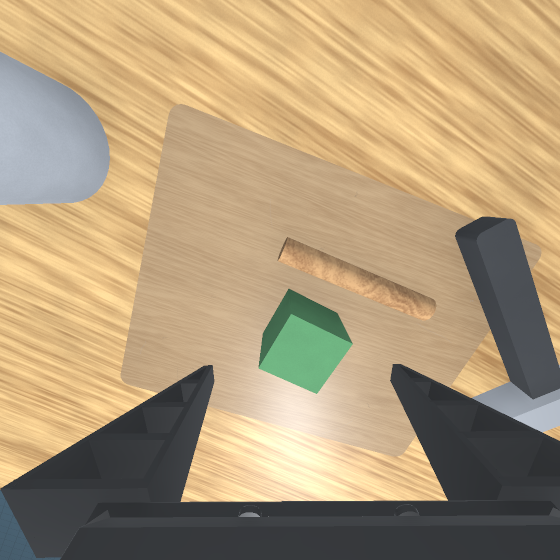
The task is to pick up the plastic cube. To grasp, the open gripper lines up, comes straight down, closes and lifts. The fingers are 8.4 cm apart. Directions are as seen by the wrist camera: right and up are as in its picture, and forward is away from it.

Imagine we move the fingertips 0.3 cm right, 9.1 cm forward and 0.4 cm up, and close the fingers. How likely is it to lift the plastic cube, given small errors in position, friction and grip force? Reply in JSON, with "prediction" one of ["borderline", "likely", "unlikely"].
{"prediction": "likely"}

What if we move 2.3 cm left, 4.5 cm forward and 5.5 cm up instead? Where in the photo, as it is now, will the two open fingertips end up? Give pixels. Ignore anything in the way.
[196, 262] and [325, 261]

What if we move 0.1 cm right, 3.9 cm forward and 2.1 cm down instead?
[231, 382] and [364, 381]
